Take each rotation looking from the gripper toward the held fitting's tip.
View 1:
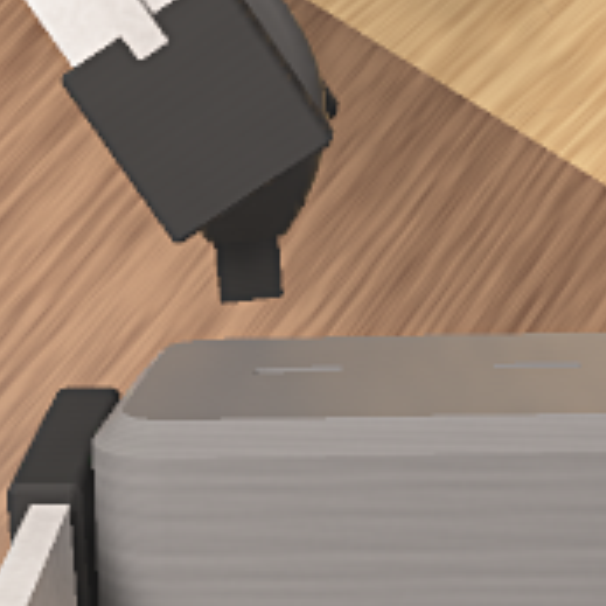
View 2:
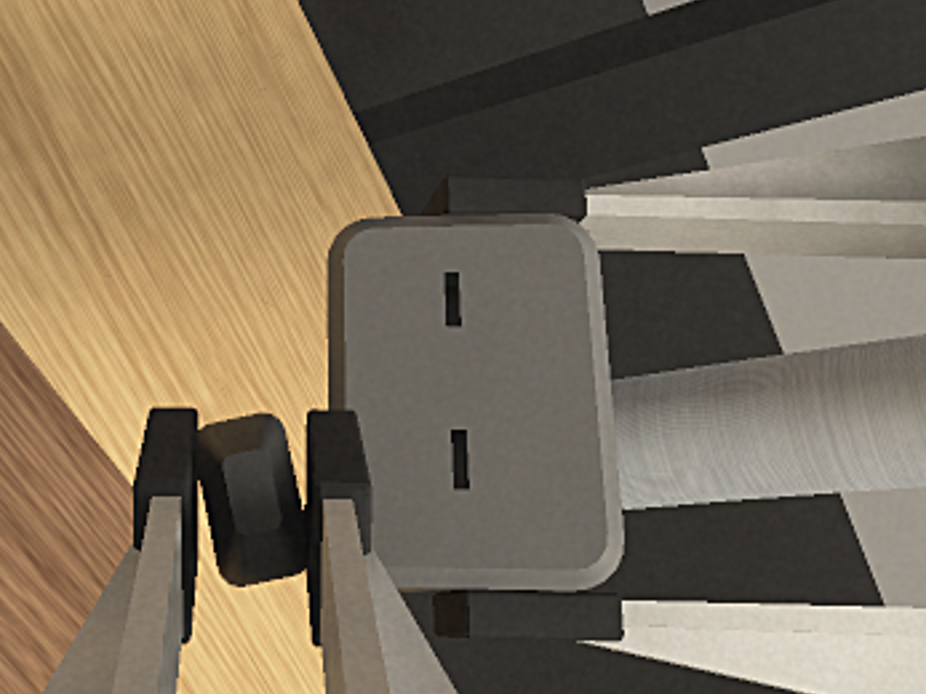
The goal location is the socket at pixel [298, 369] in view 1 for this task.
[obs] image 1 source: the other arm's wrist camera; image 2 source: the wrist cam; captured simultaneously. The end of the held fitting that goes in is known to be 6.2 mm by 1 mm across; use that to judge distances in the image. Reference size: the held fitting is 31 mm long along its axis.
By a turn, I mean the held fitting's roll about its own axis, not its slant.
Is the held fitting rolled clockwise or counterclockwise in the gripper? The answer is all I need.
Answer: counterclockwise

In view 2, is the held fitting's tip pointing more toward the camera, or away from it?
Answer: away

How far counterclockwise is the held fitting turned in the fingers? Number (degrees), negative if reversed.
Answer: 13
